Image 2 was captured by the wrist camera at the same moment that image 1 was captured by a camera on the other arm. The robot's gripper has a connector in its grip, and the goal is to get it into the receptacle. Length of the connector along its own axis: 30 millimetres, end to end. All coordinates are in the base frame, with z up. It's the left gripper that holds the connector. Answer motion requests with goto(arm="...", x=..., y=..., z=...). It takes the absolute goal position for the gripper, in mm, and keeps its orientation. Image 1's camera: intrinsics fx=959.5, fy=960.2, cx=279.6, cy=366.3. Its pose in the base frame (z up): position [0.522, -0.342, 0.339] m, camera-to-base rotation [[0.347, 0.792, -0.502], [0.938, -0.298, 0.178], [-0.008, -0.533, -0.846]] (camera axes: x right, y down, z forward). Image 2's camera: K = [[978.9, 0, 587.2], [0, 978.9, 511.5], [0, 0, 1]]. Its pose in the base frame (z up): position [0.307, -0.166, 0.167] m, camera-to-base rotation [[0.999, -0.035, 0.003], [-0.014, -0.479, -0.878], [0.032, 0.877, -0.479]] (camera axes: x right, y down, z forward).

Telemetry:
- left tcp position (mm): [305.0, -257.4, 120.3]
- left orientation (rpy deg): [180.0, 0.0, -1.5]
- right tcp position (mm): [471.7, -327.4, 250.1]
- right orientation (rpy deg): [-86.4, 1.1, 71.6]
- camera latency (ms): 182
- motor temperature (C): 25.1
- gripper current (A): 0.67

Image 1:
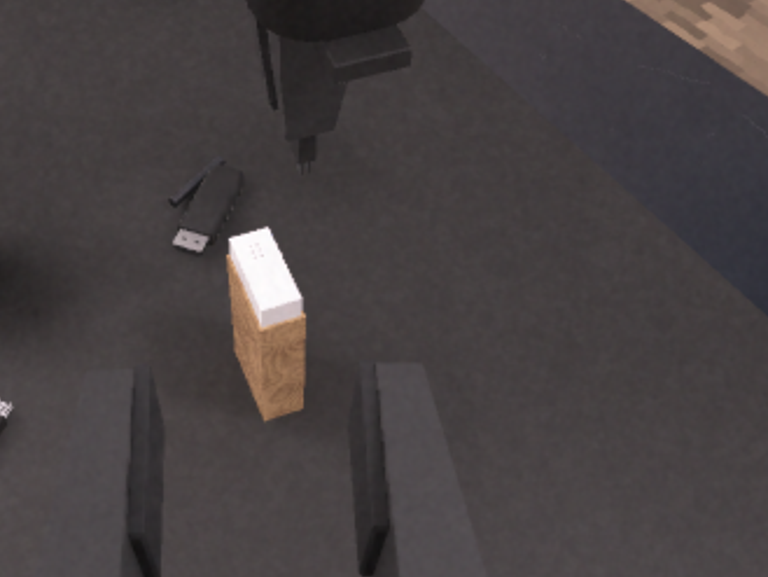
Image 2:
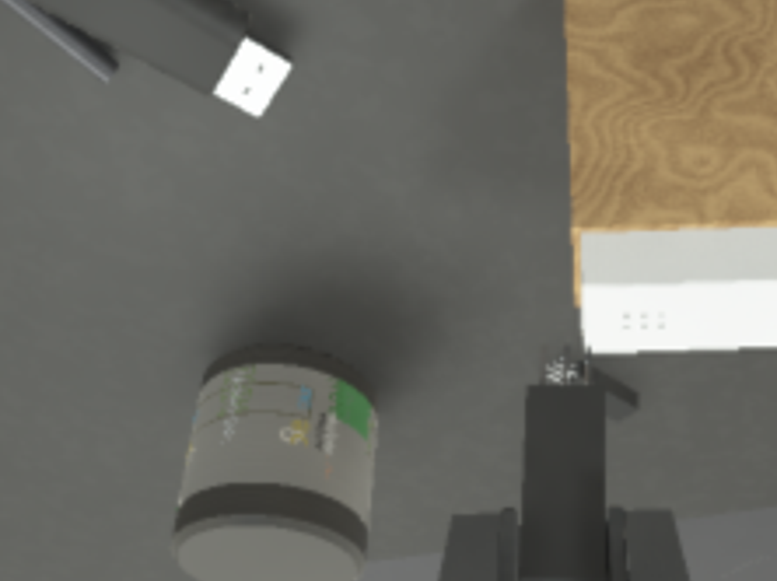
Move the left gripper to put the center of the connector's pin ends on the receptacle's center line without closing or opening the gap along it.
goto(arm="left", x=316.1, y=-279.0, z=120.3)
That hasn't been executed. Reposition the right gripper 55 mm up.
goto(arm="right", x=471.7, y=-327.4, z=305.1)
